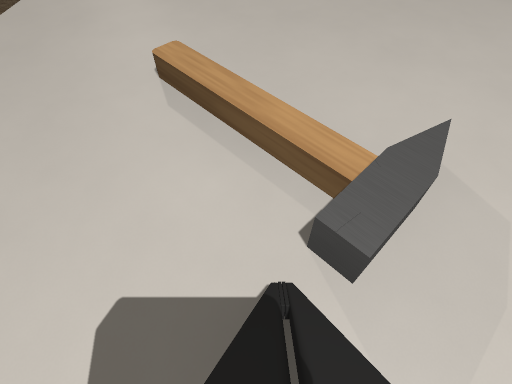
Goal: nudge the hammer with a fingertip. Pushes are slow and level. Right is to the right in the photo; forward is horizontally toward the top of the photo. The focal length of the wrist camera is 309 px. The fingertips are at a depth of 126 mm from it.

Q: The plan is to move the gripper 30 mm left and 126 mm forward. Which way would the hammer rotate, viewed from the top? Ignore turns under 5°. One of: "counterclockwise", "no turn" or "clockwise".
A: clockwise

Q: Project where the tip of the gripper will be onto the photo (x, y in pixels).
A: [225, 99]

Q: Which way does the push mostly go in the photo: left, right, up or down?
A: up

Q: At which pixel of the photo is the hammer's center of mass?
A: [366, 185]

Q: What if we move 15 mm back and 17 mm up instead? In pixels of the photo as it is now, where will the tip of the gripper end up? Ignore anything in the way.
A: [287, 311]
